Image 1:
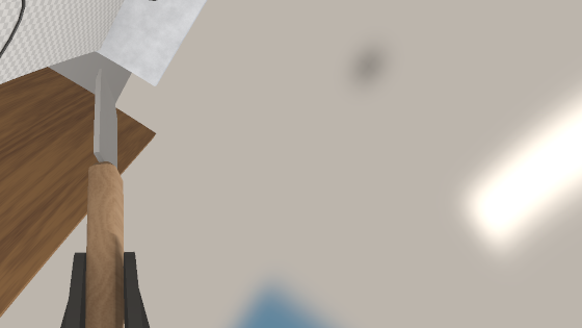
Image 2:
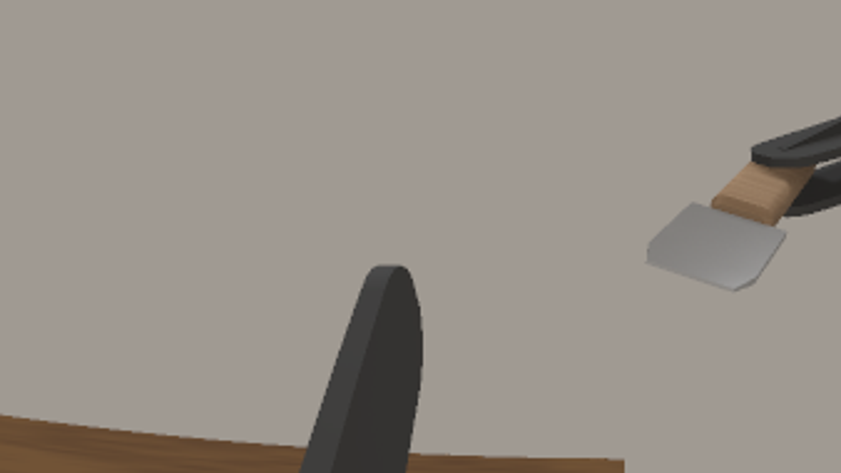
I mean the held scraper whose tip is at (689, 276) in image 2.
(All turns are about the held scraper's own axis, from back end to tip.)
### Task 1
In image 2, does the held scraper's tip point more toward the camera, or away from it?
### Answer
Toward
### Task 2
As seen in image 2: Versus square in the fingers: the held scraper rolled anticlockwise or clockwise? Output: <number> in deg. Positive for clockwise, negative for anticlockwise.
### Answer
+14
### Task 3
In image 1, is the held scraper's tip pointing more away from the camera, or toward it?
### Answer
Away
